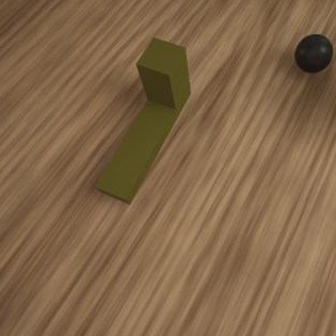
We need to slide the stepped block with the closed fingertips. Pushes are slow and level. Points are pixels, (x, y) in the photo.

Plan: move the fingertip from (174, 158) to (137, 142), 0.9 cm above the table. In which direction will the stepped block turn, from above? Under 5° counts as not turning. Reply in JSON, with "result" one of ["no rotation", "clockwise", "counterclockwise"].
{"result": "clockwise"}
